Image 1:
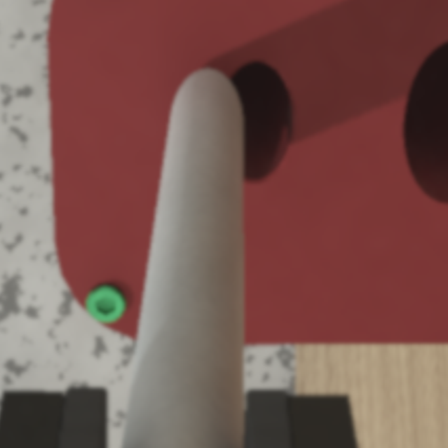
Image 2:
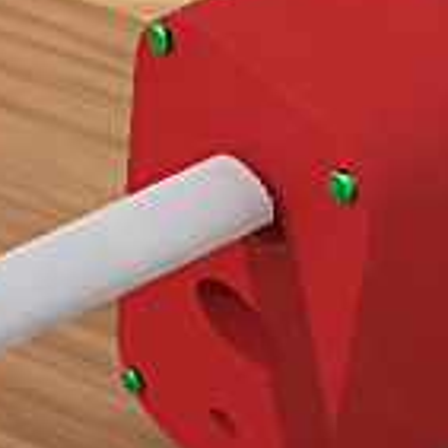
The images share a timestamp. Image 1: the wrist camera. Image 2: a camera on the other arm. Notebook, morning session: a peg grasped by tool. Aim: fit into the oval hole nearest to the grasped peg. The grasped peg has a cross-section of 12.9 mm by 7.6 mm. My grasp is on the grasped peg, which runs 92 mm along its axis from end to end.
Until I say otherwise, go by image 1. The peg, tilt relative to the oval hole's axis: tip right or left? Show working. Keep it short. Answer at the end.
Tip at (206, 127)
50 mm back along its center line: (188, 372)
If it were straight, that would be at (213, 365)
The difference has a component of 25.3 px left
At about 14.57 px/mm, that's 25.3 / 14.57 = 1.7 mm
Its rear end leans asin(1.7 / 50) = 2° that way, so its tip points right
=> right
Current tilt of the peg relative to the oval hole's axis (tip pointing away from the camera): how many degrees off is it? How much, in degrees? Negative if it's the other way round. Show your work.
Tip at (206, 127)
50 mm back along its center line: (188, 372)
If it were straight, that would be at (213, 365)
The difference has a component of 4.8 px farther from the camera
At about 12.96 px/mm, that's 4.8 / 12.96 = 0.4 mm
Its rear end leans asin(0.4 / 50) = 0° that way
=> 0
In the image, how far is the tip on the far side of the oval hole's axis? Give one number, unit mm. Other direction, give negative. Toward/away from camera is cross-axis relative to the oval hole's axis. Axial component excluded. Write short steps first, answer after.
Image 1: tip at (206, 127), oval hole at (255, 122)
Image 2: tip at (245, 187), oval hole at (251, 211)
Let g be the gap along the axis, d the offset away from image 1's camera, and s the offset to the right in image 1
s ≈ -5.1 mm
In image 1 it looks -0.2 mm out along the axis: 0.33 g + 0.94 d + 0.05 s = -0.2
In image 2 it looks -0.7 mm out along the axis: 0.85 g + 0.37 d + 0.39 s = -0.7
Solving: g = 1.8 mm, d = -0.6 mm
=> -0.6
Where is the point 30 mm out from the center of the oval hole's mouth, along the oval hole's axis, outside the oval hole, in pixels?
(271, 238)
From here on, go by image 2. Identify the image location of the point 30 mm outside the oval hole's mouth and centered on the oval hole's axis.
(76, 303)
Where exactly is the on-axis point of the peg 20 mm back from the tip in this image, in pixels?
(127, 243)
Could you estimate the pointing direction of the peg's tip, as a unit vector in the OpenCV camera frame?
[0.81, -0.44, 0.39]
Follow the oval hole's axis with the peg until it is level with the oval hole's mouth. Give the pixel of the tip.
(255, 182)
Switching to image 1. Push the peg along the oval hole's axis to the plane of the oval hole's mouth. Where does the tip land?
(206, 121)
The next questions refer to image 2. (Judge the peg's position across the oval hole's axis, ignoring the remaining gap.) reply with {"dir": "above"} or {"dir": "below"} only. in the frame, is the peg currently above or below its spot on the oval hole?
{"dir": "above"}
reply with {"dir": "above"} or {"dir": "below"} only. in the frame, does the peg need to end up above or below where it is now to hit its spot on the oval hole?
{"dir": "below"}
